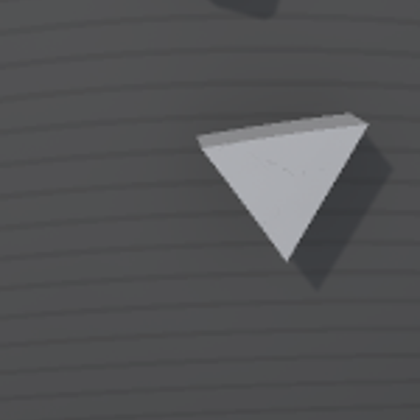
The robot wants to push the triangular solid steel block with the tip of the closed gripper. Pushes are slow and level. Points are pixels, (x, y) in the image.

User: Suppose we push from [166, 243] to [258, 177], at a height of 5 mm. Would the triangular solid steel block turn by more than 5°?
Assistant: No
